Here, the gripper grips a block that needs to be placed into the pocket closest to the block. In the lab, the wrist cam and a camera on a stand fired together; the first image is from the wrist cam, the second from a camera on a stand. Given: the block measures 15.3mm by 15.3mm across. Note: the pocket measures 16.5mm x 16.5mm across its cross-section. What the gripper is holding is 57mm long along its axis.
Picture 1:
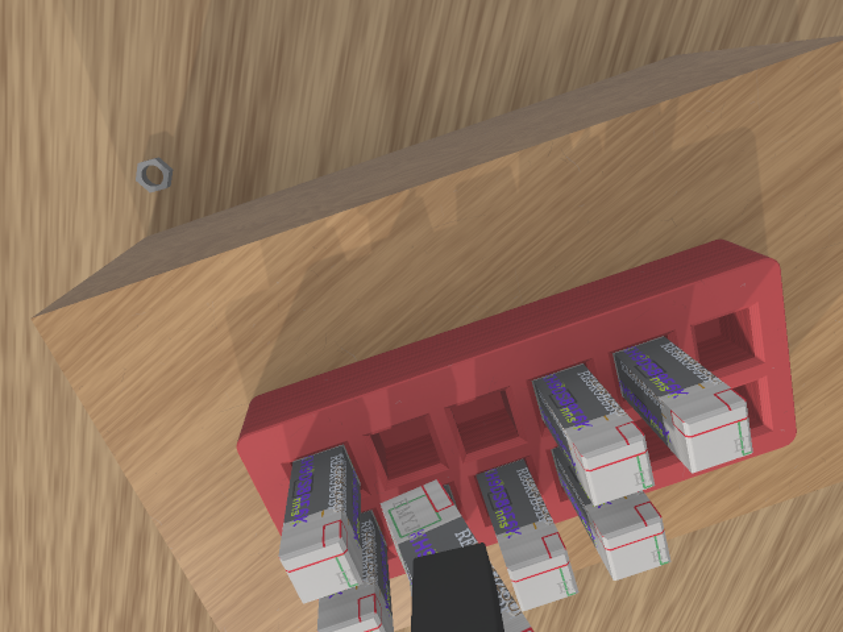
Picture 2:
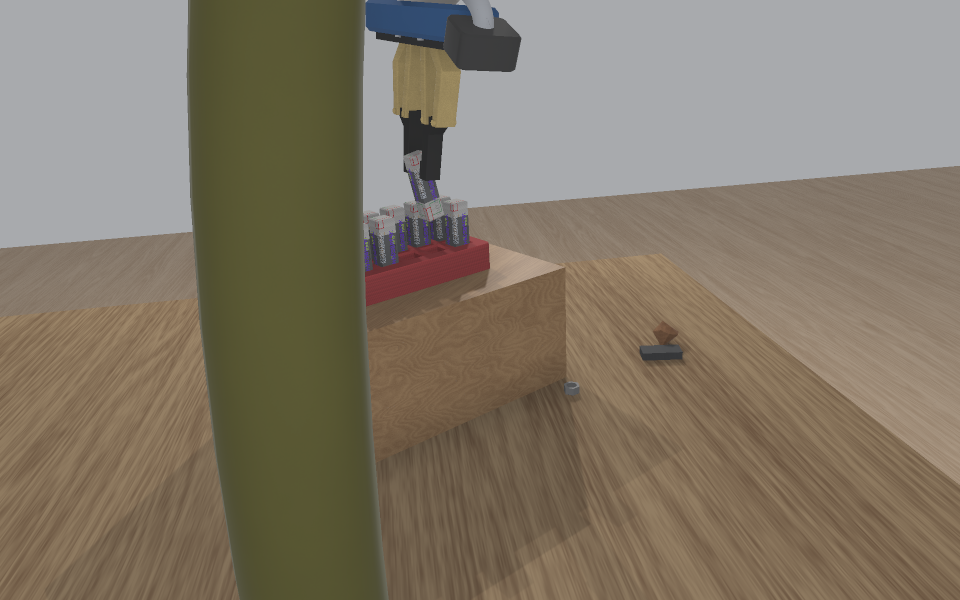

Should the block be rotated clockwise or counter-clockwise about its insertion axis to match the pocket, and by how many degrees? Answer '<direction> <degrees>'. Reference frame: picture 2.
counter-clockwise 3
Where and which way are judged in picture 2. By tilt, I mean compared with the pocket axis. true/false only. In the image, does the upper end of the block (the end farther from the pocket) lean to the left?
true
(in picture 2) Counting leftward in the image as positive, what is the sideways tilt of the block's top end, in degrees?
10°
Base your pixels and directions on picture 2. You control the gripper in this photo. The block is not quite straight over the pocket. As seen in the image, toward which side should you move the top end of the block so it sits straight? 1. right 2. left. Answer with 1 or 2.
1
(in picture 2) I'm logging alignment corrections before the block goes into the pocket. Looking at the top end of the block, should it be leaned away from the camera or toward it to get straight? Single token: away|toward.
away
